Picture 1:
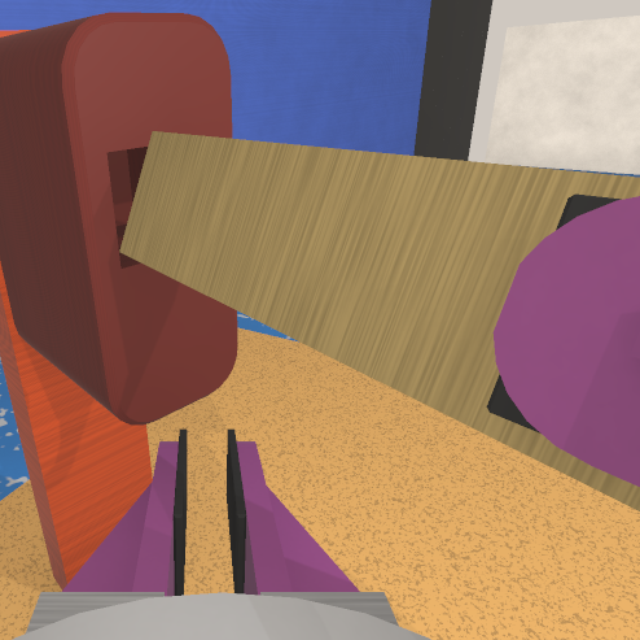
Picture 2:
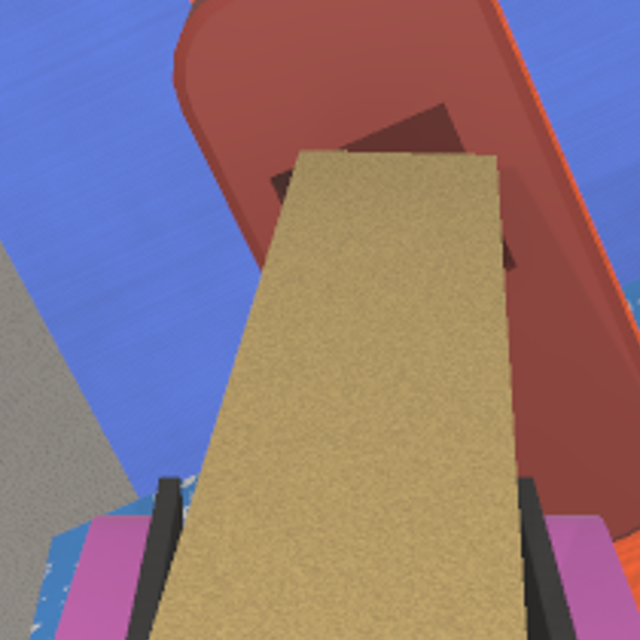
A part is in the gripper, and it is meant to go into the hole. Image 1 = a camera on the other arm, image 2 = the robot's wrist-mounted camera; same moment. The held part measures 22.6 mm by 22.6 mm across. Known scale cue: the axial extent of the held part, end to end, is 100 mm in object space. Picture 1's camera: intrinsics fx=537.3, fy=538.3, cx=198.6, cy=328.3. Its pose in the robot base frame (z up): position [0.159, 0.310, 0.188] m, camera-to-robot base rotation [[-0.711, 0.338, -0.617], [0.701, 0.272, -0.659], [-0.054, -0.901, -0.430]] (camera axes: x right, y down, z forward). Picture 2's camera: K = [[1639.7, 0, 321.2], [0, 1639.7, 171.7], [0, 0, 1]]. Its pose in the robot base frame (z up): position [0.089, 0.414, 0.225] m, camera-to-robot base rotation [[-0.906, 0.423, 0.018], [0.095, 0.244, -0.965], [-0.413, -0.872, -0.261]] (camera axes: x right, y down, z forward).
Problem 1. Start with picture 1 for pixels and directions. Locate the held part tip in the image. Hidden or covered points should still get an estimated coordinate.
[184, 208]
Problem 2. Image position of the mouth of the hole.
[162, 202]
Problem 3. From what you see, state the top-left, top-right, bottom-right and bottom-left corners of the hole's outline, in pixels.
[106, 152], [202, 138], [207, 244], [121, 269]
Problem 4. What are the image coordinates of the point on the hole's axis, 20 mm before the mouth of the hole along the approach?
[225, 218]
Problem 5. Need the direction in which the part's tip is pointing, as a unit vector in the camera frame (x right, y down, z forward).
[-0.55, -0.33, 0.77]
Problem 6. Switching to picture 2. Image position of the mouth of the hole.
[394, 223]
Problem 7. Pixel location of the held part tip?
[396, 244]
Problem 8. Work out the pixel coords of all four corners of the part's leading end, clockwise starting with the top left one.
[299, 150], [496, 155], [490, 336], [300, 330]
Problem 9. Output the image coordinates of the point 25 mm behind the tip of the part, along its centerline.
[387, 331]
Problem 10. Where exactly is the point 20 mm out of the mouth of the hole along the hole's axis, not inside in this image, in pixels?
[401, 281]
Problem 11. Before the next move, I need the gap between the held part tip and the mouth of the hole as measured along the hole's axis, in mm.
7.8
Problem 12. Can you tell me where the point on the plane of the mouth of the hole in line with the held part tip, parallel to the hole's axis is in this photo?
[393, 223]
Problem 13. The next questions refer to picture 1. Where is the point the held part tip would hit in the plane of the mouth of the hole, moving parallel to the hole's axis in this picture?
[161, 203]
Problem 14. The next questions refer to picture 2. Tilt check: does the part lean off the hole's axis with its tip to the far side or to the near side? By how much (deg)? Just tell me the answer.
1 degree to the near side
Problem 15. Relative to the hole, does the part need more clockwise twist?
No.
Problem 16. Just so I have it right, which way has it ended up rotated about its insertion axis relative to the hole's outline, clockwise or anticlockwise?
Clockwise
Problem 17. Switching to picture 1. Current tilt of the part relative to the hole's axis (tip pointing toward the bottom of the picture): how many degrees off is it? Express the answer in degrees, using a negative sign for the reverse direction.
-2
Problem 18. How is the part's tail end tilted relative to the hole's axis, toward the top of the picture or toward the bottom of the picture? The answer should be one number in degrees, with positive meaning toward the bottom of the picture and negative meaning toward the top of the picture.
+2
